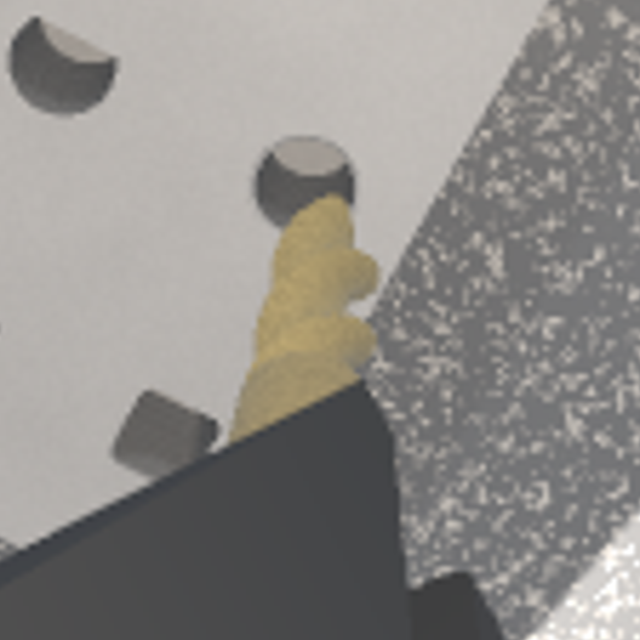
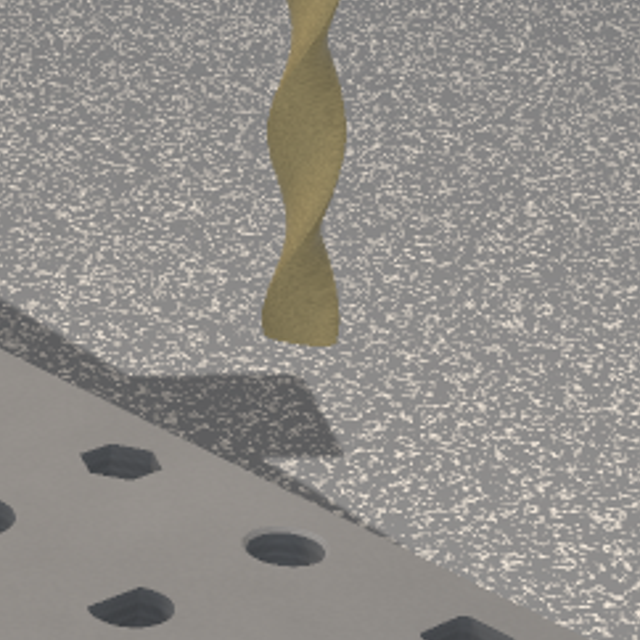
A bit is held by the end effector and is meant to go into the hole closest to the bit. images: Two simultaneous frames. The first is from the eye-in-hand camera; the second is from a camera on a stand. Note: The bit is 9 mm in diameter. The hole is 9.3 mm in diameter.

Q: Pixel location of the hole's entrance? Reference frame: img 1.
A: (304, 190)
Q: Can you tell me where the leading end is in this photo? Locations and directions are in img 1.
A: (330, 245)
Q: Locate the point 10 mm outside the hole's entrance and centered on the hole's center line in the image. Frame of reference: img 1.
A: (300, 217)
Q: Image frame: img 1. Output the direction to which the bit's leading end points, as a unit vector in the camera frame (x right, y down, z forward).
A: [0.02, -0.23, 0.97]
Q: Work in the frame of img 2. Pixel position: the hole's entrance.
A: (286, 546)
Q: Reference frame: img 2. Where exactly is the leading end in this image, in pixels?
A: (299, 337)
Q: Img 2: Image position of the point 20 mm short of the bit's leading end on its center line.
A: (305, 173)
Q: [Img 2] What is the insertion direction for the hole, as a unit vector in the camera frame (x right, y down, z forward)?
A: [-0.08, 0.91, 0.40]
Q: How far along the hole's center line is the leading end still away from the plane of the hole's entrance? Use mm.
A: 25.1 mm
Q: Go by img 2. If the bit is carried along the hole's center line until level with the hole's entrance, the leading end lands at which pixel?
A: (281, 533)
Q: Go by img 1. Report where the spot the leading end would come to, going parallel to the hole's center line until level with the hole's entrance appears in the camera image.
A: (337, 174)
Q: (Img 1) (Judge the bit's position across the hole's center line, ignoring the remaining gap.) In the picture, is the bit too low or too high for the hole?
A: It's too high in the picture.
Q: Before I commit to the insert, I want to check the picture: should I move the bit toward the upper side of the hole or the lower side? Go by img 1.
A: Move it toward the lower side in the picture.
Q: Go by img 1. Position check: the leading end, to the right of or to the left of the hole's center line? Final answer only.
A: Right
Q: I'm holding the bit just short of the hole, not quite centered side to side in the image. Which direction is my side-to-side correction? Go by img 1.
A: Leftward.
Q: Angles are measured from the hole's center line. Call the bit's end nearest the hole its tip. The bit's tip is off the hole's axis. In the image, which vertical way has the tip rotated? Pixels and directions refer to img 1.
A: Down
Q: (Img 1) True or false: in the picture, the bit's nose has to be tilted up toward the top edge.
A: True
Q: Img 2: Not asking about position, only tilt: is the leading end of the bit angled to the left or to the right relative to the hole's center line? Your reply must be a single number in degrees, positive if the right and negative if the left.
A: 3
